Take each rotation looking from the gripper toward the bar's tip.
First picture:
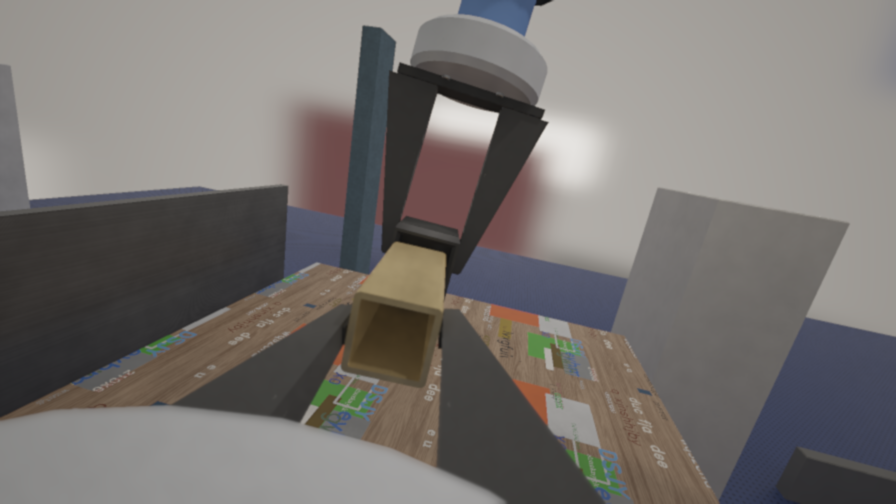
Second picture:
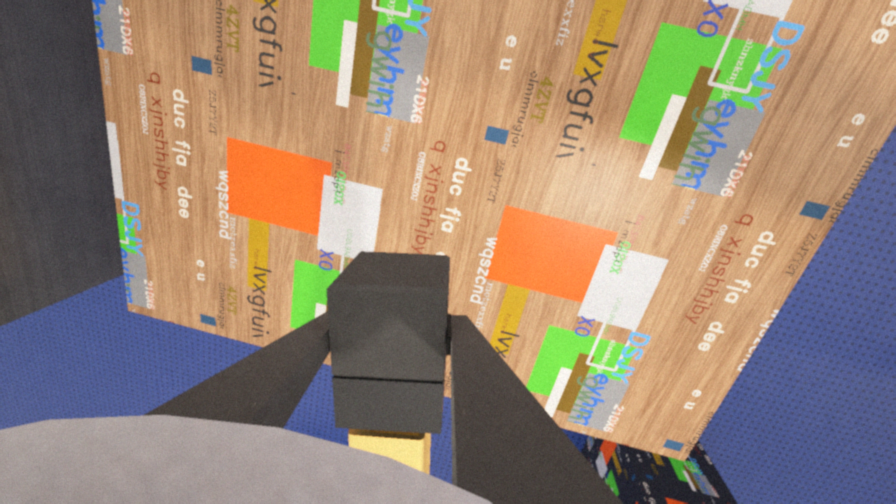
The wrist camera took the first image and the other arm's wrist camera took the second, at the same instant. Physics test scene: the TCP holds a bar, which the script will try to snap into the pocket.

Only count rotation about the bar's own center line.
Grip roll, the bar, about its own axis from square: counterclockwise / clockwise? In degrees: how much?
Clockwise, 11.0°
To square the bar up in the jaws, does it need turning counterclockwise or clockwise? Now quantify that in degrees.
Counterclockwise, 11.0°
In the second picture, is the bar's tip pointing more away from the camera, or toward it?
Toward
